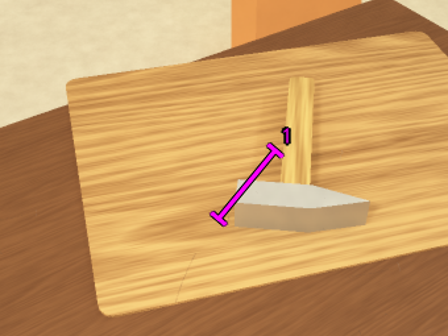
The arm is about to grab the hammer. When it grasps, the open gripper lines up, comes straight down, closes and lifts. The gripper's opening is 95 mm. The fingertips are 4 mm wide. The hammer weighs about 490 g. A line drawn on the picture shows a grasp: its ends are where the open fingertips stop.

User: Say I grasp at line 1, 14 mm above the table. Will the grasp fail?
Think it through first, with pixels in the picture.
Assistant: Open fingertips: (218, 218) and (275, 150)
Way in: clear.
The fingers overlap it by 12 mm from their tips.
They meet a corner or a slope.
That's too steep for friction to hold.
Answer: Yes.
